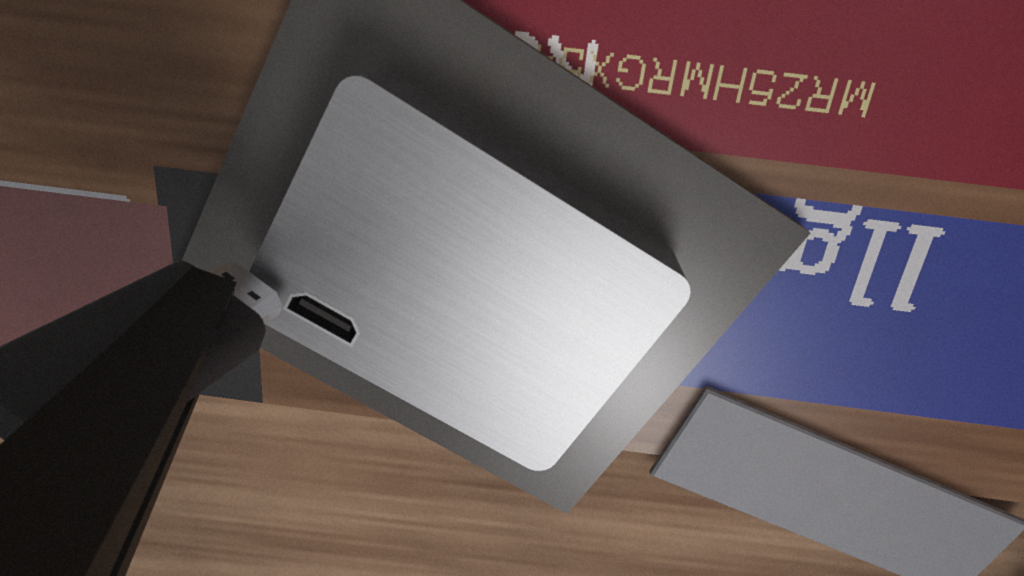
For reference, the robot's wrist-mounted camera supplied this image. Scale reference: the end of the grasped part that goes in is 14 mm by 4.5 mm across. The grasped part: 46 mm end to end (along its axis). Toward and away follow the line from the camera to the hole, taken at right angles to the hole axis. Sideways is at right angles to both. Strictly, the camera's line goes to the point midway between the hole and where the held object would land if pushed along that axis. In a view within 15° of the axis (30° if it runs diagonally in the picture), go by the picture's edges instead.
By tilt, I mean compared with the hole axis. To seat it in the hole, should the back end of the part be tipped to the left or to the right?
right
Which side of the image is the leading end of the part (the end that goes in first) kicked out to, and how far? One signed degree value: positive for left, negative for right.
-10°
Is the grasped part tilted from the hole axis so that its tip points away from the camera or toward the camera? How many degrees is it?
toward, 15 deg
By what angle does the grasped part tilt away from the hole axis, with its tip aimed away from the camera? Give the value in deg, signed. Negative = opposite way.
-15
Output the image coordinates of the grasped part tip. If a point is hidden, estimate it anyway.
x=254, y=284
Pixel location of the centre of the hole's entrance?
x=323, y=316
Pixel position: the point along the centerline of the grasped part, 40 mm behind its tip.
x=55, y=402
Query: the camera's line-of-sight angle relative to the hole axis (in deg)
33 deg
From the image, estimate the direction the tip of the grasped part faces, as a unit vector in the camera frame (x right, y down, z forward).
[0.37, -0.42, 0.83]
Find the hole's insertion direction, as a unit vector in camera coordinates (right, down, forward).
[0.07, -0.39, 0.92]
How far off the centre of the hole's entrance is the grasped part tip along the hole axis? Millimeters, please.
2 mm
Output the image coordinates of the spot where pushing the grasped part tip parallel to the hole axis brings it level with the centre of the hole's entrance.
x=259, y=280
